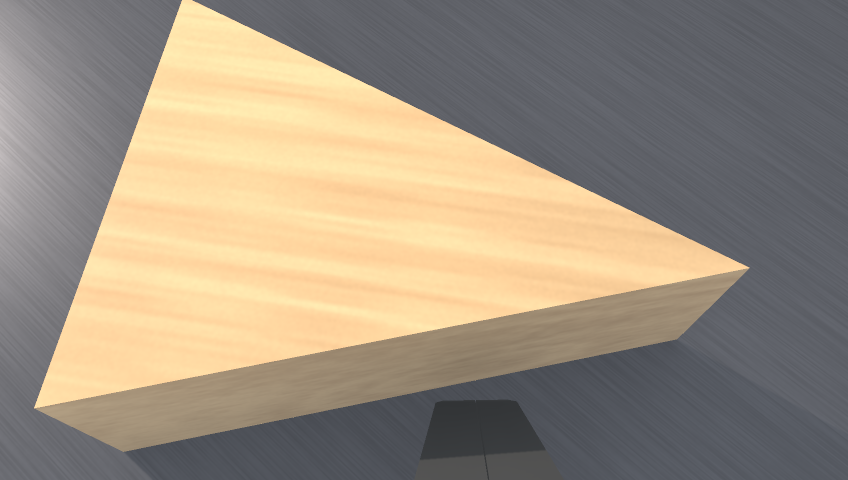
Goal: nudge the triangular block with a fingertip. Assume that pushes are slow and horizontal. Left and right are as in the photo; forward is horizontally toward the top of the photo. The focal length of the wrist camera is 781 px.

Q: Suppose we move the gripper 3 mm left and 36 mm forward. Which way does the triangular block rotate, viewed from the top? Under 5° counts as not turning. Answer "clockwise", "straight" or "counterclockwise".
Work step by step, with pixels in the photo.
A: The push goes from (475, 411) to (452, 213).
In the photo, it goes mostly up.
The center of mass is at (333, 252). Projected to the push's height, it's at (337, 270).
The push's line passes right of the center of mass.
Pushing up, right of the center of mass, turns it counterclockwise.
Answer: counterclockwise

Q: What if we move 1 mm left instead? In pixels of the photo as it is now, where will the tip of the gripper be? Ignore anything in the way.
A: (470, 411)
